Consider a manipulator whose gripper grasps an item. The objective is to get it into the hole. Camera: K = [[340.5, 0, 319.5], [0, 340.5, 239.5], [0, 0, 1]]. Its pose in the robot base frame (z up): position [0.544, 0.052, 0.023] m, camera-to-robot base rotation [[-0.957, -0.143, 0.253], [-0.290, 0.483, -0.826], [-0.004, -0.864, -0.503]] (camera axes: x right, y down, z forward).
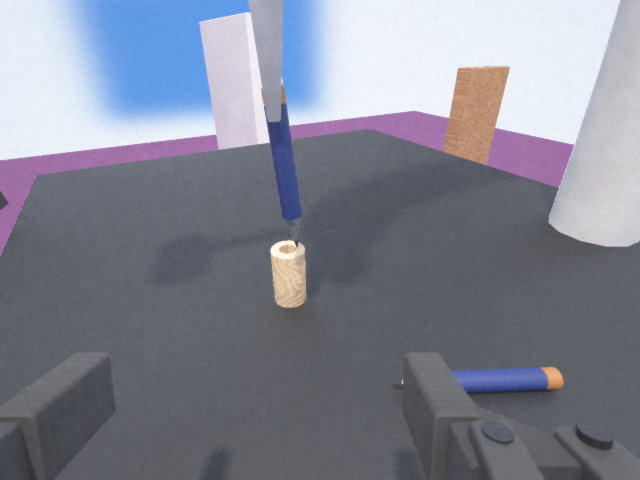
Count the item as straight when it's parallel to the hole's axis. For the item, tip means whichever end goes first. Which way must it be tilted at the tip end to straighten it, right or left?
left

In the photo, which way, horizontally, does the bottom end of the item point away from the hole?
Right

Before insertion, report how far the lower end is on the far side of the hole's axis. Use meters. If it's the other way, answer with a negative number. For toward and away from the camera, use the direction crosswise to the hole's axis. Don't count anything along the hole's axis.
-0.0211

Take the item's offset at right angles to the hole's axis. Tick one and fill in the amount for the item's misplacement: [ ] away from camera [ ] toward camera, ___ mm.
Toward camera, 21.1 mm

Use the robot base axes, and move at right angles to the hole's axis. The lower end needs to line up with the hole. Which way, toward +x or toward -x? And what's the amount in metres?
0.0135 m +x

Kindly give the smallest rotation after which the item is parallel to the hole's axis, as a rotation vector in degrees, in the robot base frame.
[2, -5, 0]

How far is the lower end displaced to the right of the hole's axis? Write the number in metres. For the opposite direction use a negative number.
0.0059

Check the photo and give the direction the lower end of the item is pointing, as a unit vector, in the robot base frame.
[-0.09, -0.03, -1.00]
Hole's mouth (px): (287, 249)
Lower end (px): (297, 247)
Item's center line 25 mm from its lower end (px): (291, 208)
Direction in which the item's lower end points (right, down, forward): [0.10, 0.86, 0.51]
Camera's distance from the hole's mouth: 22.5 cm
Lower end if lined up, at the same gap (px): (286, 230)
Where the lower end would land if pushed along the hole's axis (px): (298, 266)
